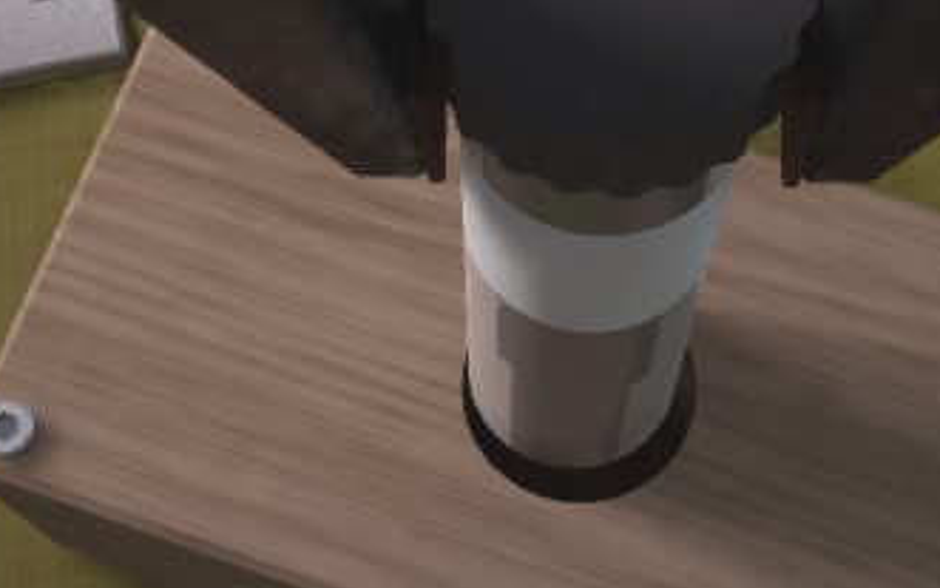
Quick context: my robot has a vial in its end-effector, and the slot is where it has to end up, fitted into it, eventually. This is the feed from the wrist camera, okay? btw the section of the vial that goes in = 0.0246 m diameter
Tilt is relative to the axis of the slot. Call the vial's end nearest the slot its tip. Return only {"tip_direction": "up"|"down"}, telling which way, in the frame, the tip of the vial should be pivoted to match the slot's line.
{"tip_direction": "up"}

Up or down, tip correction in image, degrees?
Up 4°

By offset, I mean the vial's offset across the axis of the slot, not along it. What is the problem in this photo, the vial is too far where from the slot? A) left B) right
A

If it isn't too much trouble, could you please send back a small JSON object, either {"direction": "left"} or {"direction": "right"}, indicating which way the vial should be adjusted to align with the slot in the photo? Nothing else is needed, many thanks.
{"direction": "right"}

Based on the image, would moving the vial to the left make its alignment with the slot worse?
Yes

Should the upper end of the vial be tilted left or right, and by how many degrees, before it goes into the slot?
Left, 2 degrees

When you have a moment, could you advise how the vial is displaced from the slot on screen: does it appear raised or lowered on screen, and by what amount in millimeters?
Raised, 1.7 mm

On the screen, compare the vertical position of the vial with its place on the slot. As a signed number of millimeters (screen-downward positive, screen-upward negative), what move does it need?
+1.7 mm

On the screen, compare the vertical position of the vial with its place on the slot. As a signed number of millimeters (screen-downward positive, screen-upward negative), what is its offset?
-1.7 mm
